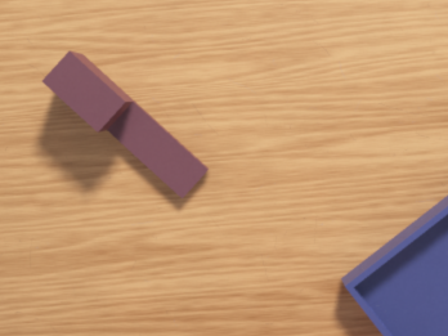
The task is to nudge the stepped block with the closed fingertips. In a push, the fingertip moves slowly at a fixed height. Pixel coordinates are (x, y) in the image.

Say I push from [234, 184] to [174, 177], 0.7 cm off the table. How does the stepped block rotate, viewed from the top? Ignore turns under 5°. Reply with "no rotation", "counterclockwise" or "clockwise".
clockwise
